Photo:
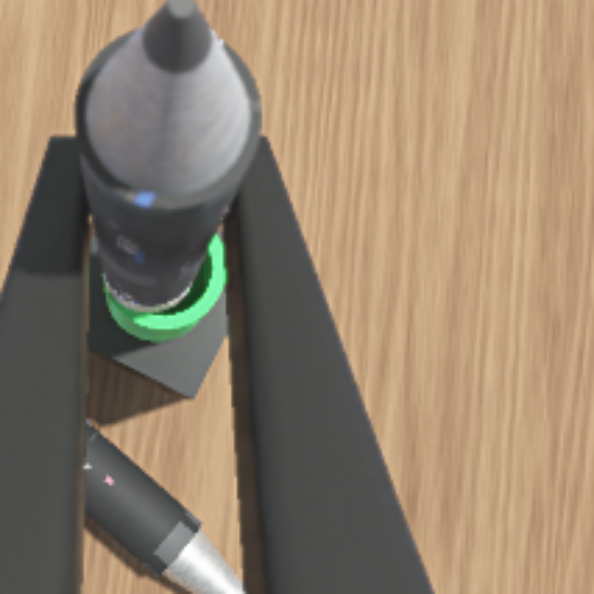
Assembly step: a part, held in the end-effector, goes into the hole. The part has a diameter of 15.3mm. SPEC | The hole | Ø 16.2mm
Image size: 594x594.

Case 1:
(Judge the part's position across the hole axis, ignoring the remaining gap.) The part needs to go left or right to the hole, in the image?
Right
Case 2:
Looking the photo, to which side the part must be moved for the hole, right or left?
Right
